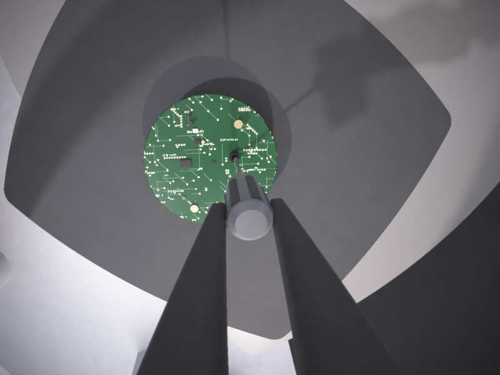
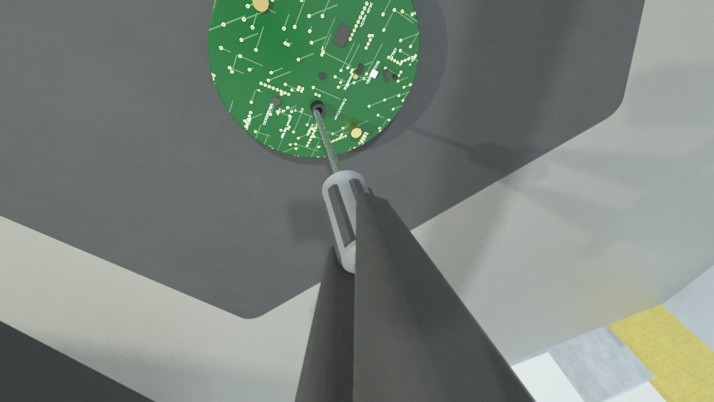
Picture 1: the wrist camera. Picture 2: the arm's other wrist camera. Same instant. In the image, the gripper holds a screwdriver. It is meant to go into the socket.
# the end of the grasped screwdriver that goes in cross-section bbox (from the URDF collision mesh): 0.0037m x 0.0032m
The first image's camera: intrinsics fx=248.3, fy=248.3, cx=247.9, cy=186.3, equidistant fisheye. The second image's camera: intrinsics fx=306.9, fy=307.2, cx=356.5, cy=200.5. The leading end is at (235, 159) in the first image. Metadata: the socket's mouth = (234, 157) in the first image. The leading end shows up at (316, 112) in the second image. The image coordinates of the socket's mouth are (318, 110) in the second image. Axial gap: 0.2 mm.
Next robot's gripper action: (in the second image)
Twist the screwdriver 3 deg clockwise, as seen from its back end. Shift the screwdriver 2 mm to the right. Then guide it straight in.
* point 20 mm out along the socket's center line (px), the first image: (234, 163)
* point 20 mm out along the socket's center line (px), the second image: (326, 126)
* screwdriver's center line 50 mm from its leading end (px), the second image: (333, 159)
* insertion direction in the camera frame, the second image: [-0.29, -0.65, 0.70]
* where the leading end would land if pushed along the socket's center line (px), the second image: (316, 111)
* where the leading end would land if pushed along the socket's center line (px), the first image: (235, 159)
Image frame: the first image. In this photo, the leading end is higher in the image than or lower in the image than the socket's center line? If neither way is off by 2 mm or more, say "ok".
ok
